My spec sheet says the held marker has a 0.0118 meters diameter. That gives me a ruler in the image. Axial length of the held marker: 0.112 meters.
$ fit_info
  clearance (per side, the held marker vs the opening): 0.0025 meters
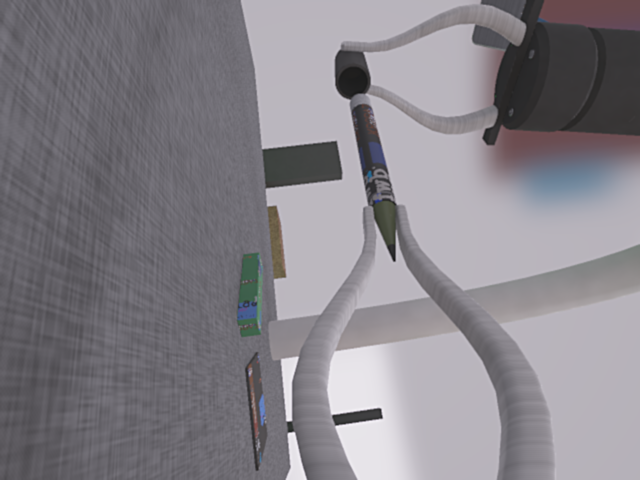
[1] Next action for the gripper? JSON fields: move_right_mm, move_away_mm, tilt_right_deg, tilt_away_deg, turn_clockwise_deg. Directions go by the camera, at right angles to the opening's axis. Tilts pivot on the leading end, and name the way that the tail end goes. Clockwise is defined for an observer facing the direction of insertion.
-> {"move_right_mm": -1.9, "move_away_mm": -9.4, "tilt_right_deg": -1, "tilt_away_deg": -12, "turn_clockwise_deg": 0}
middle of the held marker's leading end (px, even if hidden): [359, 102]
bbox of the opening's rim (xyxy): [338, 66, 367, 97]
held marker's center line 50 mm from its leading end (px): [371, 157]
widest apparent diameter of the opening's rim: 31 px
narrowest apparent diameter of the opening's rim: 29 px
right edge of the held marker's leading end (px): [368, 100]
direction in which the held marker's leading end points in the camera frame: [-0.05, -0.74, 0.67]
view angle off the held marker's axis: 31°
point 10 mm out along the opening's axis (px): [353, 87]
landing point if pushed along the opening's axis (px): [359, 97]
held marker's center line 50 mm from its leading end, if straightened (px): [366, 139]
